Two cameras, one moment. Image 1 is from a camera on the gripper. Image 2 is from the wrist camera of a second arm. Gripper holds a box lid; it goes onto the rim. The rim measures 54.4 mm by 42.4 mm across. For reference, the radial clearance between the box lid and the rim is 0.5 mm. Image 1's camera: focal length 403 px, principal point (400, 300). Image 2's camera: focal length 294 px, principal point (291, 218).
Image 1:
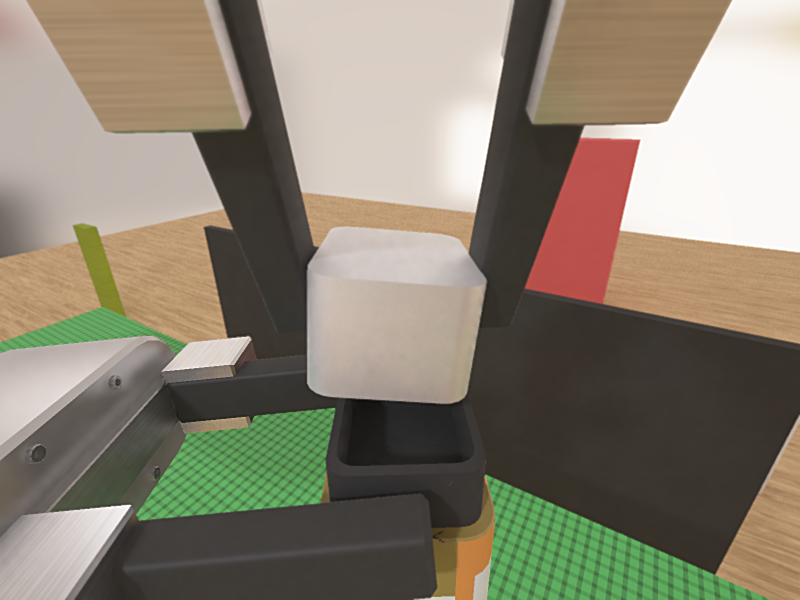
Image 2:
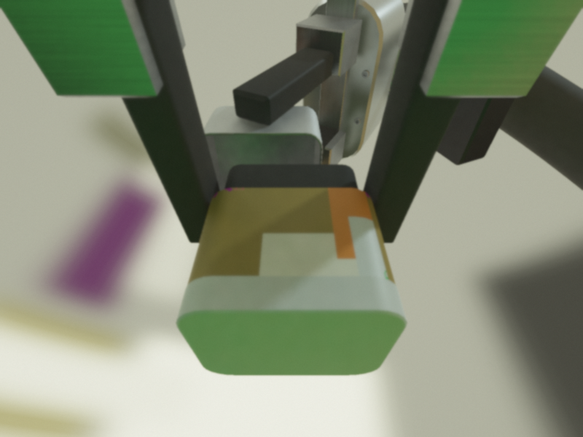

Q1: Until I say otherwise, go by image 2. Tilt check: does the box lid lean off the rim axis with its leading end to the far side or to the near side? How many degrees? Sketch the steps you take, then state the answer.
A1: Leading end at (261, 177)
30 mm back along its center line: (265, 149)
If it were straight, that would be at (265, 144)
The difference has a component of 4.8 px to the far side
At about 1.55 px/mm, that's 4.8 / 1.55 = 3.1 mm
Its tail end leans asin(3.1 / 30) = 6° that way, so its leading end points to the near side
So: Near side, 6°
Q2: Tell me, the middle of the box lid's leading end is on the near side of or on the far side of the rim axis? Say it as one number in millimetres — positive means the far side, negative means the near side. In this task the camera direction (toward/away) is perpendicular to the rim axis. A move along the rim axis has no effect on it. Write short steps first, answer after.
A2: Image 2: leading end at (261, 177), rim at (291, 201)
Image 1: leading end at (388, 348), rim at (403, 406)
Let g be the gap along the axis, d the offset away from image 2's camera, and s the offset to the right in image 2
s ≈ -14.9 mm
In image 2 it looks 11.9 mm out along the axis: 0.68 g - 0.74 d - 0.06 s = 11.9
In image 1 it looks -4.8 mm across the axis (right is positive): 0.99 d + 0.1 s = -4.8
Solving: g = 12.5 mm, d = -3.3 mm
So: -3.3
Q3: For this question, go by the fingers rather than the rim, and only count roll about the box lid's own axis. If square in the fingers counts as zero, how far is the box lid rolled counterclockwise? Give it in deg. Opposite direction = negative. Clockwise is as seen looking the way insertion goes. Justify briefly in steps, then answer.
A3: Across its leading end, its midline runs from (202, 177) to (320, 177)
Square in the fingers, that would run from (202, 177) to (320, 177)
So it's rolled about 0°
So: 0
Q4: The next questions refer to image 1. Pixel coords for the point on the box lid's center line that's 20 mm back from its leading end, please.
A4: (393, 293)
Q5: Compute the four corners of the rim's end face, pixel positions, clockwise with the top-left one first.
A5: (344, 363), (457, 360), (491, 471), (321, 477)
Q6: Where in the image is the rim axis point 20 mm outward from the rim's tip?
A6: (402, 350)
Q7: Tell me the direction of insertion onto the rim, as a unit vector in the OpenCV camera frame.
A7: [0.02, 0.93, 0.38]
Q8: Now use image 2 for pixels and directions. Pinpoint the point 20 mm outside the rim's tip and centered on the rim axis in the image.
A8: (291, 175)
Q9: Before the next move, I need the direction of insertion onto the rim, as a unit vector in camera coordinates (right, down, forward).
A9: [0.00, 0.72, -0.70]
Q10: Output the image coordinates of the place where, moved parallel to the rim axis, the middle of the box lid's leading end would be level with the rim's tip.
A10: (259, 194)
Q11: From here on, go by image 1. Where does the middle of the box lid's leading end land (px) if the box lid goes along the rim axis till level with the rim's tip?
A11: (389, 381)
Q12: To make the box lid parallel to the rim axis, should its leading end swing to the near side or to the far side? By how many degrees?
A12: 0°
